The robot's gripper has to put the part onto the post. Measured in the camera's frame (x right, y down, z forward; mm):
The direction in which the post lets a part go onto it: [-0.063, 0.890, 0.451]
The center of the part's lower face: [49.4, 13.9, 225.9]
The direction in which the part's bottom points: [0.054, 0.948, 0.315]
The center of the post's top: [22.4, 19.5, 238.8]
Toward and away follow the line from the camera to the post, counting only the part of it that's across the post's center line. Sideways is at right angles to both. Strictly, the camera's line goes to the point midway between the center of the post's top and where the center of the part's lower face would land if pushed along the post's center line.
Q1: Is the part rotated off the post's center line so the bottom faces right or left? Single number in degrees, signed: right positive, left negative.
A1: 8
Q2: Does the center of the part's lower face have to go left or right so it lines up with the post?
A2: left
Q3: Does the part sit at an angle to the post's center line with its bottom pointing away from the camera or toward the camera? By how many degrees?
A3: 7° toward
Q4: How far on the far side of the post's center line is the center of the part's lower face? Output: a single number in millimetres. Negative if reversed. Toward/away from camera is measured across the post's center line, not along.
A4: -3.2
